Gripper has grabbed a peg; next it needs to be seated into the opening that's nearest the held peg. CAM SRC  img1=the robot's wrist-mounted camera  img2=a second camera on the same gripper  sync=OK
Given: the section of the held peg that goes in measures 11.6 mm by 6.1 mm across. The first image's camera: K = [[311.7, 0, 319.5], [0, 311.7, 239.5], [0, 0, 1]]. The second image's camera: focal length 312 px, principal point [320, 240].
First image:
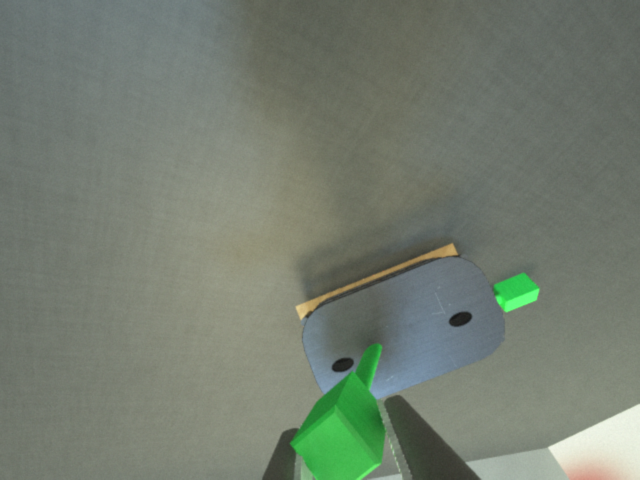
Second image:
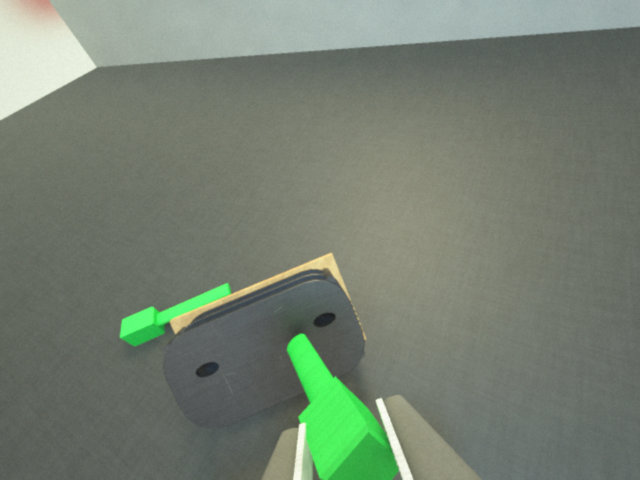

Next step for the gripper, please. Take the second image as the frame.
Tilt the peg's tail end 11.2 degrees to the left, pivoting on its tip. Twist it 20.5 degrees clockwise, as seen from its tail end. Shift the peg 1.61 cm to the right and 0.68 cm nearer to the camera. Then push it straight in.
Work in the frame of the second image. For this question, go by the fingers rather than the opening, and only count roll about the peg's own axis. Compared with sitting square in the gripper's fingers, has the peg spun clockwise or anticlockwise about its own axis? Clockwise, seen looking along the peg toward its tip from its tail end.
anticlockwise
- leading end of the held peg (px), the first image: [372, 352]
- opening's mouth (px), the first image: [342, 364]
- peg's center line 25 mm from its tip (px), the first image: [365, 369]
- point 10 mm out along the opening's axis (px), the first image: [342, 371]
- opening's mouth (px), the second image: [324, 319]
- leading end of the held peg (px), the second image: [296, 343]
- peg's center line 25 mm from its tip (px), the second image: [308, 364]
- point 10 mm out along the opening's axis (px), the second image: [326, 326]
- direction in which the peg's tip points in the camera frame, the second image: [-0.27, -0.05, 0.96]
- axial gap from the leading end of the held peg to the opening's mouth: 0.75 cm
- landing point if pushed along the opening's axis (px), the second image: [296, 337]
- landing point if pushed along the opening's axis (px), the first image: [371, 348]
